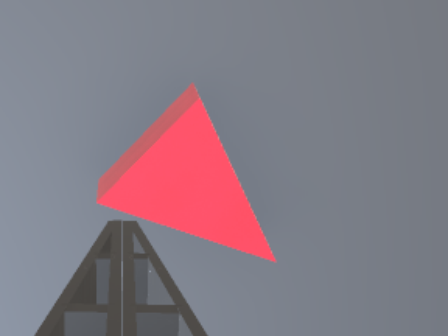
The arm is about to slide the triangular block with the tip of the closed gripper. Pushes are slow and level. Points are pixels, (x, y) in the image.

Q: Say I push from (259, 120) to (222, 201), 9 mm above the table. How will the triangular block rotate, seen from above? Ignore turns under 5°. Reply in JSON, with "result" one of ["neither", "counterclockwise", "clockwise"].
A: {"result": "clockwise"}
